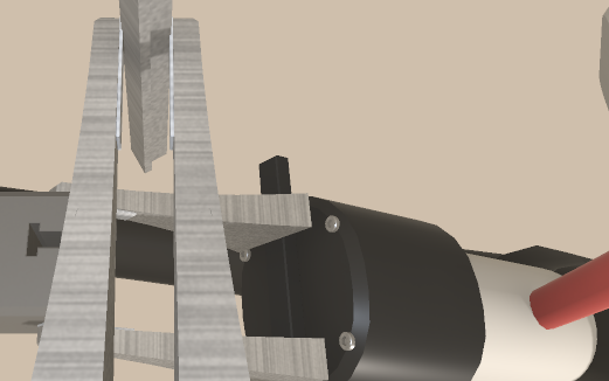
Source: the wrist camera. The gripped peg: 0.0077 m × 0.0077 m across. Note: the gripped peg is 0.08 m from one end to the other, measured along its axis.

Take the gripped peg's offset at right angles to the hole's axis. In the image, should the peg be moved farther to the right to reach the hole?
No
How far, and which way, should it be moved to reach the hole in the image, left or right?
31.2 mm left
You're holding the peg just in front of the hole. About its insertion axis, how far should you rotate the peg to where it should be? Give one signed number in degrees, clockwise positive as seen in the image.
+29°
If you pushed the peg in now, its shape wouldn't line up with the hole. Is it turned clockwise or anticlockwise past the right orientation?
It's turned anticlockwise past it.
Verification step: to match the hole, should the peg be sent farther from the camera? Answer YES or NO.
NO
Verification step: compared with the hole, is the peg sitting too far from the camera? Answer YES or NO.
YES
